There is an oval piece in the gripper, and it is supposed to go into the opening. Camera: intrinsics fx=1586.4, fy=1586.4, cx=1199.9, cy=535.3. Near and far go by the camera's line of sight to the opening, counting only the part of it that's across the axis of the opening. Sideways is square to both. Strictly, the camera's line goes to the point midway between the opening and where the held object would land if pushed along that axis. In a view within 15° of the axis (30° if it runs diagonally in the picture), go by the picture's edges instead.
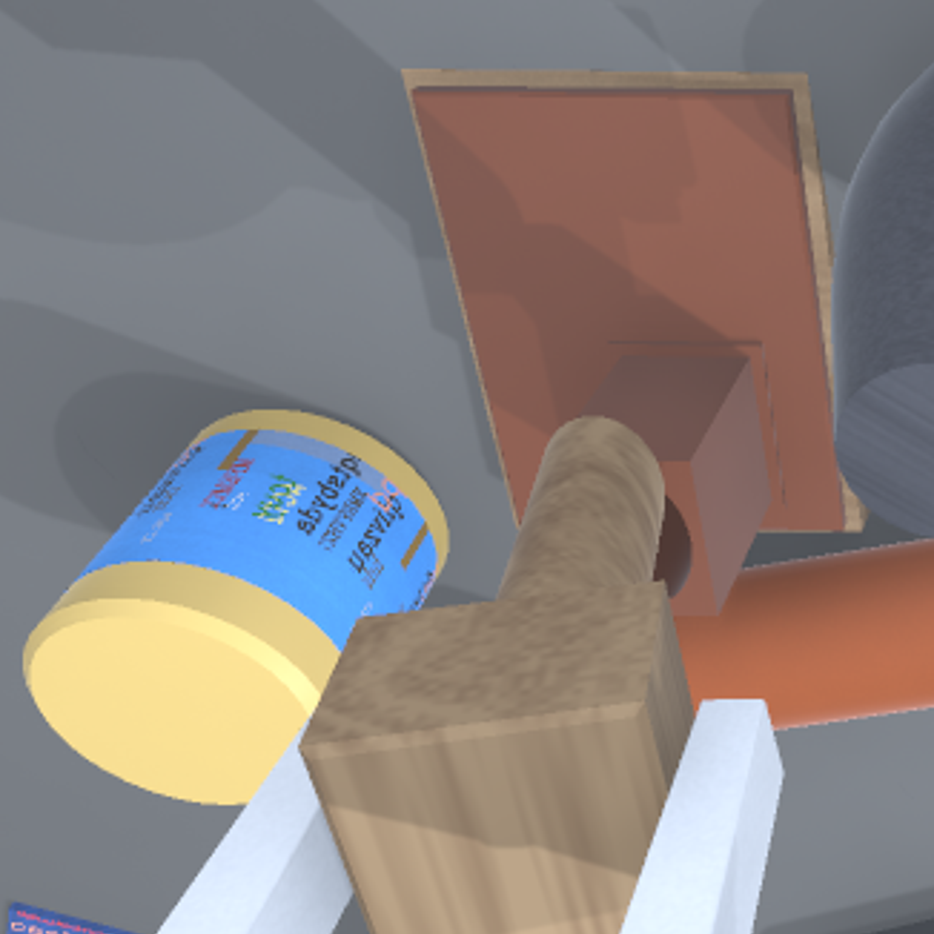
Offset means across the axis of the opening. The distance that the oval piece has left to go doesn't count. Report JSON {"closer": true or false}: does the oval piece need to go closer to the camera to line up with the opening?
{"closer": false}

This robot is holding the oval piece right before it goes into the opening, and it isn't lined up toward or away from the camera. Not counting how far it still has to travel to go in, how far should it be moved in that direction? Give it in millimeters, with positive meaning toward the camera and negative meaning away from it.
-8.6 mm

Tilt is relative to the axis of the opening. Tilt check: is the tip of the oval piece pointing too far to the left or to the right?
left

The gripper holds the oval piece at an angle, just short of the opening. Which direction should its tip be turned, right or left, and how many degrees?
Right, 9 degrees

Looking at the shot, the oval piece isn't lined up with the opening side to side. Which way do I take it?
Right

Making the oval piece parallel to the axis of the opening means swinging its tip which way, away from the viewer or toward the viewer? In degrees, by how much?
8° toward

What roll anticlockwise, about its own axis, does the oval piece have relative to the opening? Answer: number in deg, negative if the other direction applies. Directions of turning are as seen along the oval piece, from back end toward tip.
2
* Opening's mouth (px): (634, 540)
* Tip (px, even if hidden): (604, 484)
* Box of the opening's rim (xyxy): [575, 473, 692, 604]
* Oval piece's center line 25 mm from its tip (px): (582, 575)
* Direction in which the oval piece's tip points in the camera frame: [-0.20, -0.49, 0.85]
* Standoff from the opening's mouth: 3.3 mm
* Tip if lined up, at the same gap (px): (627, 552)
